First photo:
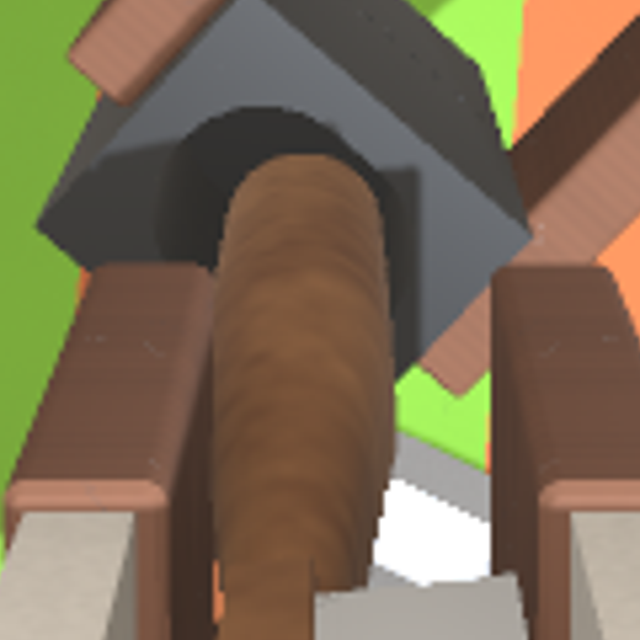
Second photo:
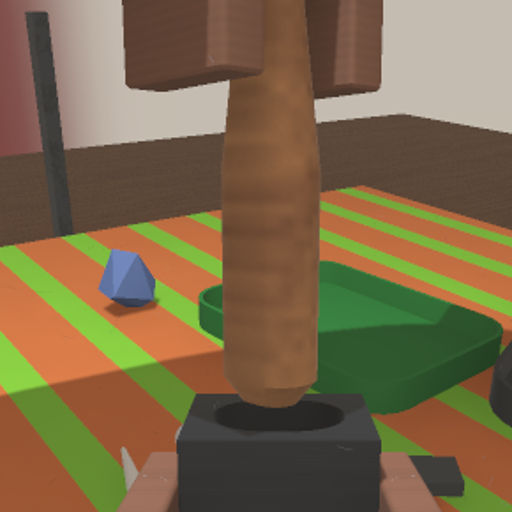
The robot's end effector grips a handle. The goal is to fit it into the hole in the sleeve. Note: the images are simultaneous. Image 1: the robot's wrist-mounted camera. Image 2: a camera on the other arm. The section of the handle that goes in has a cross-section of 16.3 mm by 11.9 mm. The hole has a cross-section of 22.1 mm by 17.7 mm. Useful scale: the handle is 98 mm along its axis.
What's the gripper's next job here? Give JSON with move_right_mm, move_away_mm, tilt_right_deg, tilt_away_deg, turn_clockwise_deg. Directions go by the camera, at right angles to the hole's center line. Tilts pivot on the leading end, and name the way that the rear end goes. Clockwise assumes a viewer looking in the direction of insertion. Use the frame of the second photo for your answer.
{"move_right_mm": 1.5, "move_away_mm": 1.4, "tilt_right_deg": 0, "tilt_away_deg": 0, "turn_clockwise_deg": -42}
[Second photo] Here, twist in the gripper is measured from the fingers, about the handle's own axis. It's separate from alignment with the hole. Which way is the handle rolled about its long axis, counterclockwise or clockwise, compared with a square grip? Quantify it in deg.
Counterclockwise, 6°
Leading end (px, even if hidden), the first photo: (308, 242)
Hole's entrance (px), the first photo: (283, 232)
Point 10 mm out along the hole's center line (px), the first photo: (279, 268)
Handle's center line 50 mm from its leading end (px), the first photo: (294, 481)
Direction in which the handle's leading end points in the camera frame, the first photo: [0.01, -0.12, 0.99]
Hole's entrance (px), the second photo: (278, 414)
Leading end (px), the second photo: (269, 399)
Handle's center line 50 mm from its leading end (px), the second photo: (270, 75)
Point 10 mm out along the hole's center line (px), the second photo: (278, 355)
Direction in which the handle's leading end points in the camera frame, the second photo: [0.00, 0.97, 0.22]
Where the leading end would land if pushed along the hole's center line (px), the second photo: (269, 417)
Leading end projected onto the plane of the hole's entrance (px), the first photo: (308, 231)
